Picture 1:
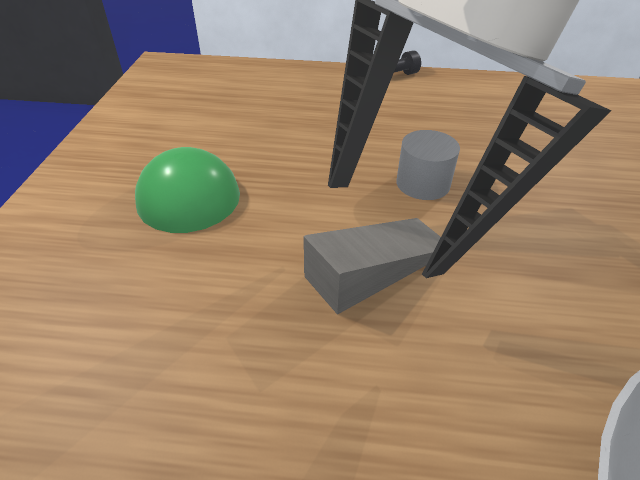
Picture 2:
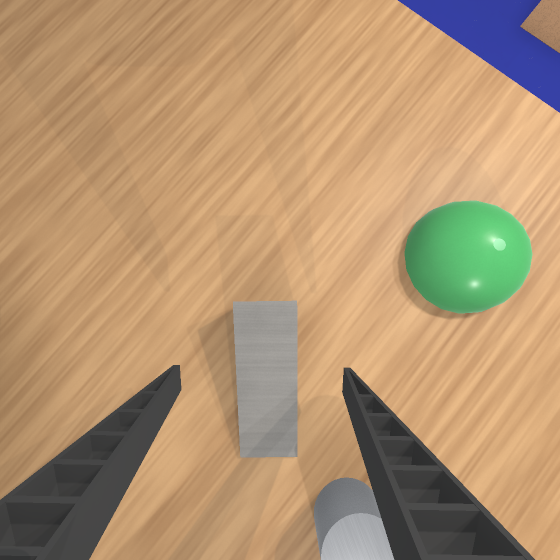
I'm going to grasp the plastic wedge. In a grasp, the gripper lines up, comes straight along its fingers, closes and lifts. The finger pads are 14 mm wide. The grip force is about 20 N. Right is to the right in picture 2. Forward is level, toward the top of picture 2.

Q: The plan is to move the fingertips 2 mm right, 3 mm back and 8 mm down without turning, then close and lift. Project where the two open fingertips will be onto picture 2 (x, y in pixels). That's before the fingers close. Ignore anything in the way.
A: (189, 380) and (344, 383)

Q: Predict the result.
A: The fingers miss it, and close on air.
